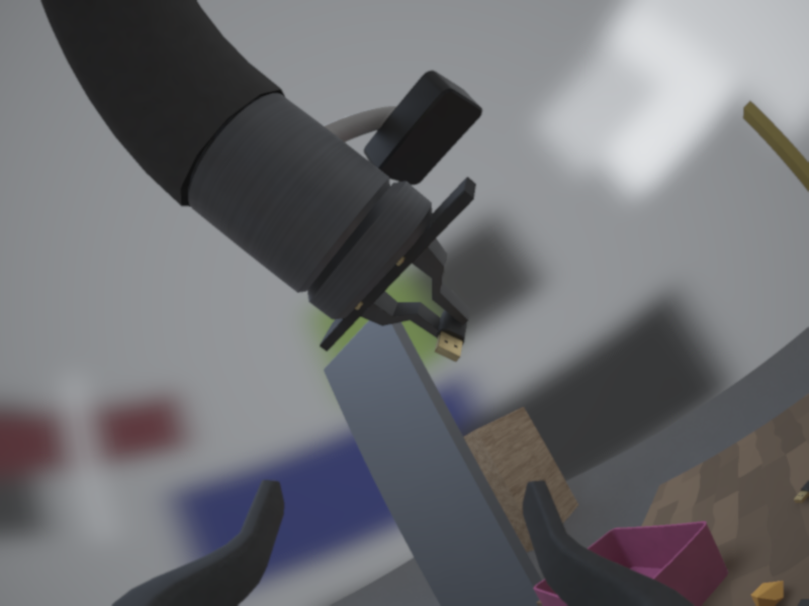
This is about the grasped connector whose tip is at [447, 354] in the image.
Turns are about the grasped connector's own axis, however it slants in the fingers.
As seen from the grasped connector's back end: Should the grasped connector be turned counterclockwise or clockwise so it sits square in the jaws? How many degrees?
14.5 degrees counterclockwise
